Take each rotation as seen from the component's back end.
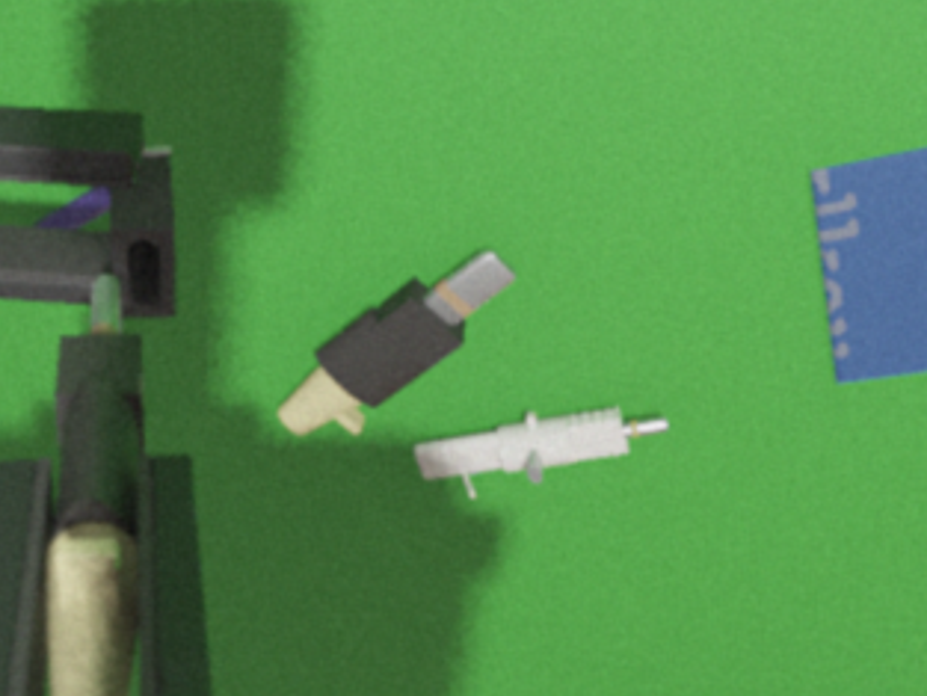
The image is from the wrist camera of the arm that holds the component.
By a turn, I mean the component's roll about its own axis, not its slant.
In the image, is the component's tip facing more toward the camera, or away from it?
away
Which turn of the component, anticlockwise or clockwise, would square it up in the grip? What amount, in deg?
0.0°
